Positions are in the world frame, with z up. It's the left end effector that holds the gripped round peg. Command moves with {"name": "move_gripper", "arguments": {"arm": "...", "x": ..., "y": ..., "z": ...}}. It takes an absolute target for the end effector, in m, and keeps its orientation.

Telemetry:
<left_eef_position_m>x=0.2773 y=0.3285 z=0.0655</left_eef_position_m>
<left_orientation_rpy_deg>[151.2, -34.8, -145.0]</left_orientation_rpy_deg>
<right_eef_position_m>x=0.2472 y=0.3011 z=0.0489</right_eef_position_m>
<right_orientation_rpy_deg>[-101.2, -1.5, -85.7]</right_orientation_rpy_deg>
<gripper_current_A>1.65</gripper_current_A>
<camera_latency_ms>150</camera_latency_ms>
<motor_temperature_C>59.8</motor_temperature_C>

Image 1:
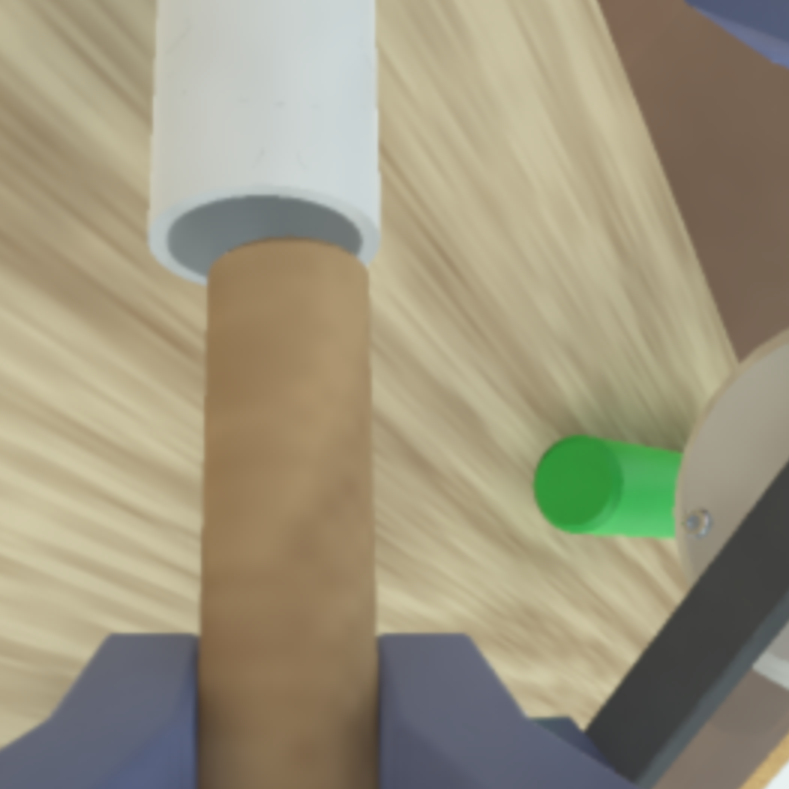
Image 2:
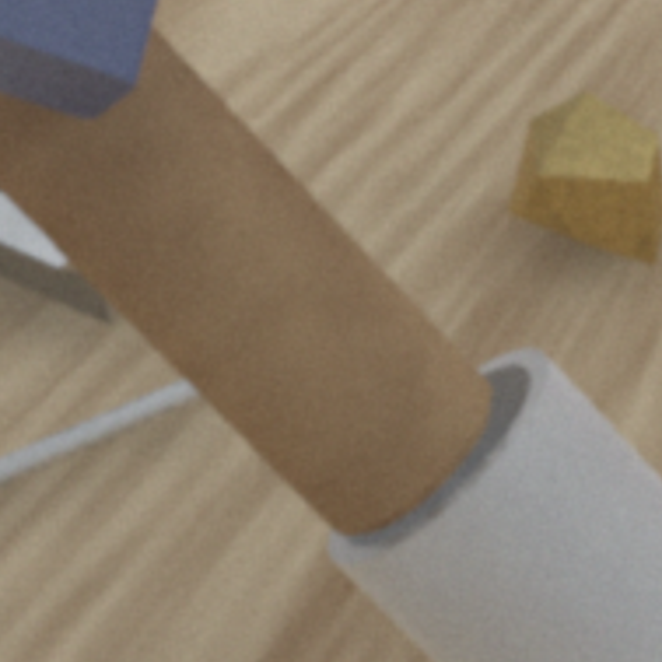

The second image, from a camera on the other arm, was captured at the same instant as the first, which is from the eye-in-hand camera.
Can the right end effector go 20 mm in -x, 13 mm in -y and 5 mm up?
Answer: {"name": "move_gripper", "arguments": {"arm": "right", "x": 0.2272, "y": 0.2881, "z": 0.0539}}
